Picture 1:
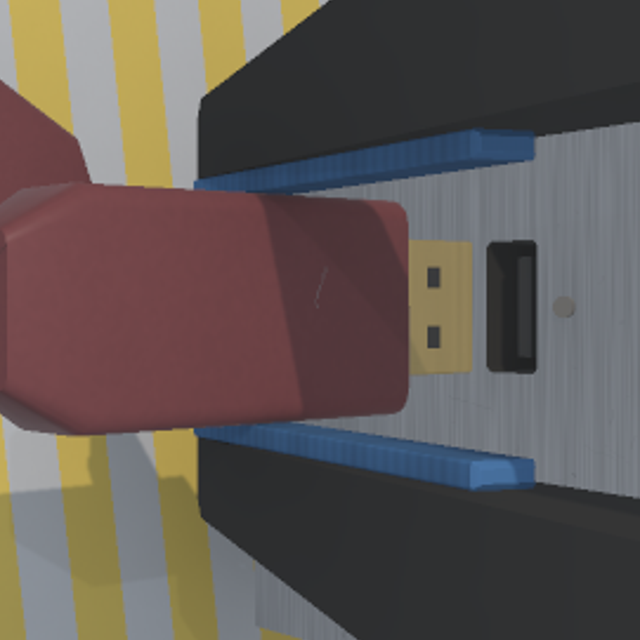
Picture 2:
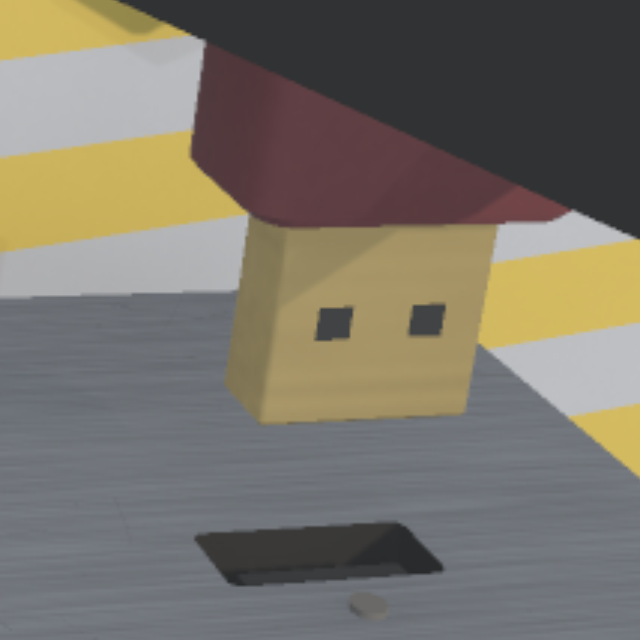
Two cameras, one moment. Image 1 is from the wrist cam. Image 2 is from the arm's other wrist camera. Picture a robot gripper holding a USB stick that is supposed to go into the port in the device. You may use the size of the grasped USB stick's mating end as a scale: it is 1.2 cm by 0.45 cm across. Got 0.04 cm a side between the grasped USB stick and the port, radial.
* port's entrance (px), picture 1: [511, 306]
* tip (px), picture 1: [451, 307]
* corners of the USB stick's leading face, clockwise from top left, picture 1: [430, 243], [473, 241], [473, 372], [430, 370]
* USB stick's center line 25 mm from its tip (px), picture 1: [259, 308]
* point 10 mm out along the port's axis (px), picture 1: [444, 307]
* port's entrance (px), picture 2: [318, 553]
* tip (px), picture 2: [343, 402]
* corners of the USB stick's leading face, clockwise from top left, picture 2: [221, 386], [423, 377], [466, 417], [258, 428]
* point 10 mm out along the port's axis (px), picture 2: [346, 383]
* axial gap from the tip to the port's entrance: 9 mm
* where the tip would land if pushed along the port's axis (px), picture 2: [318, 553]
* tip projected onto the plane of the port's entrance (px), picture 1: [511, 306]
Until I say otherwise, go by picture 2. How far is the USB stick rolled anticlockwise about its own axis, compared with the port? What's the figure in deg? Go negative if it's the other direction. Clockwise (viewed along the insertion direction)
0
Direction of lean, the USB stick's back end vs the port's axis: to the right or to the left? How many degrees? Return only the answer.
0°
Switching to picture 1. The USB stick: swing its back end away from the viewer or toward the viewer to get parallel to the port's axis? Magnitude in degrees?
0°
